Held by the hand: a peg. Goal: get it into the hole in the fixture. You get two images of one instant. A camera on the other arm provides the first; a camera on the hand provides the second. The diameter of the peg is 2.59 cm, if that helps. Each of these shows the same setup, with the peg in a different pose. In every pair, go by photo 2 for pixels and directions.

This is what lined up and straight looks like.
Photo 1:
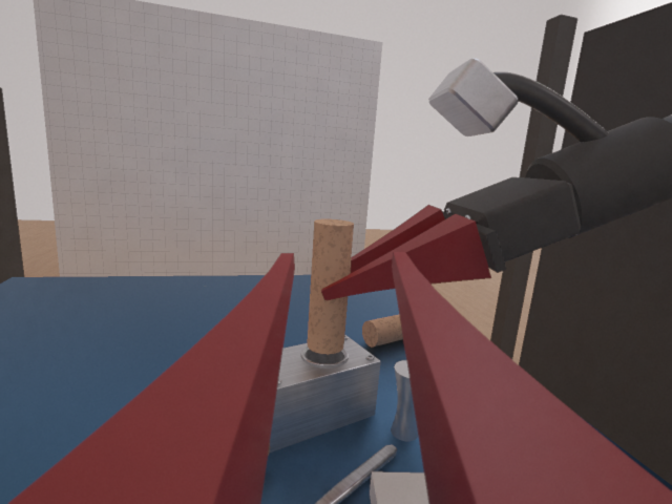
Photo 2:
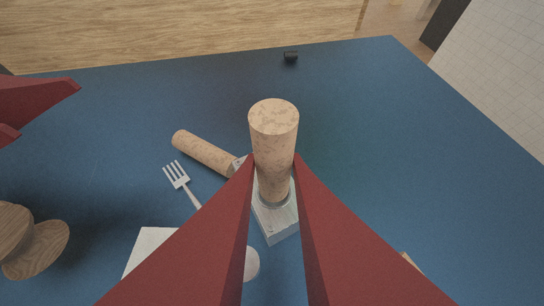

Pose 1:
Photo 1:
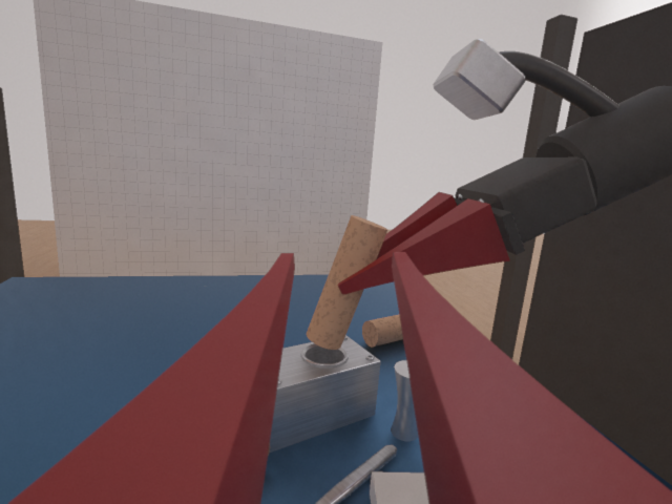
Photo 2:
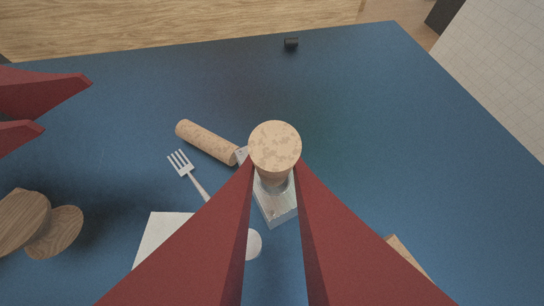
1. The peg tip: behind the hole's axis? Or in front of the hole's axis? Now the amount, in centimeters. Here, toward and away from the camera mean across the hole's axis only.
Behind, 0.2 cm
